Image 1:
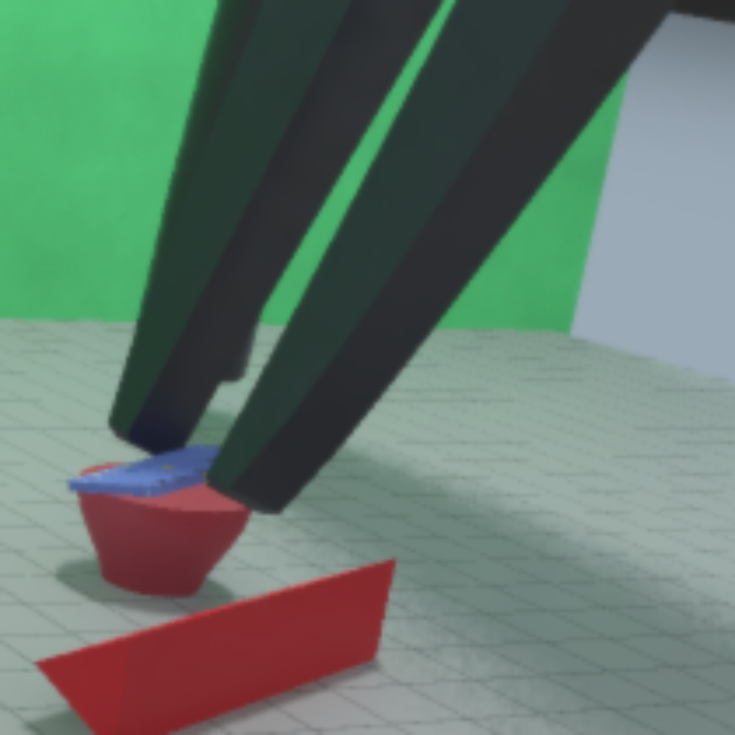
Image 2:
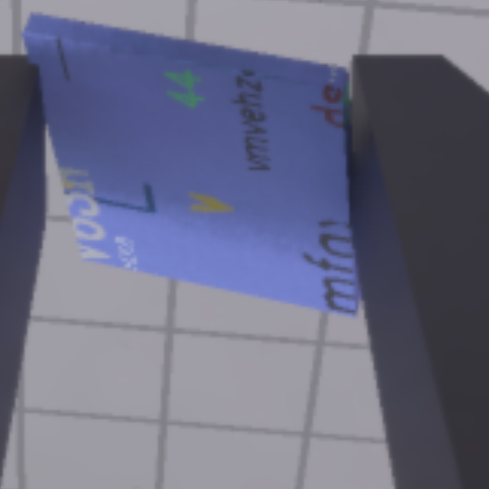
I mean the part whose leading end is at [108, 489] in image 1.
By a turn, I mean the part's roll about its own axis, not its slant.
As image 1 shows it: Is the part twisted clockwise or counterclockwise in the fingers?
counterclockwise
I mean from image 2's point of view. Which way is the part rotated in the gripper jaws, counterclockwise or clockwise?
clockwise
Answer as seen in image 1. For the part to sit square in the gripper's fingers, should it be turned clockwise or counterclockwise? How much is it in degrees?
16° clockwise
